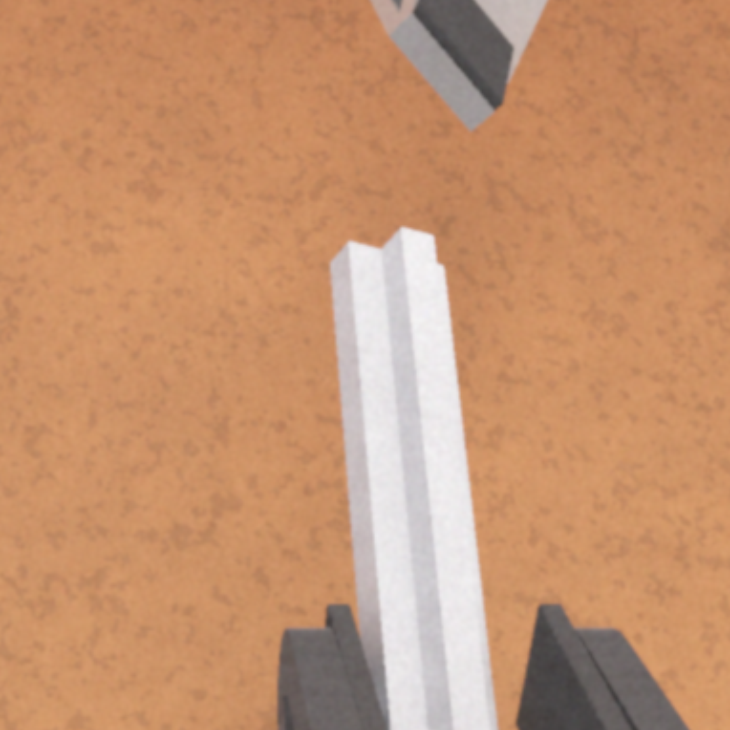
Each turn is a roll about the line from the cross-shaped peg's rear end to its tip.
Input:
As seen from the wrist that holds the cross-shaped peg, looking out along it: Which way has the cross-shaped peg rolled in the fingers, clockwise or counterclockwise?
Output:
Clockwise

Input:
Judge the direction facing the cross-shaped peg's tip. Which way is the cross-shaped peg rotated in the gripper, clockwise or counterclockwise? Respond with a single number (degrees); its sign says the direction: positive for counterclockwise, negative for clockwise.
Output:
21
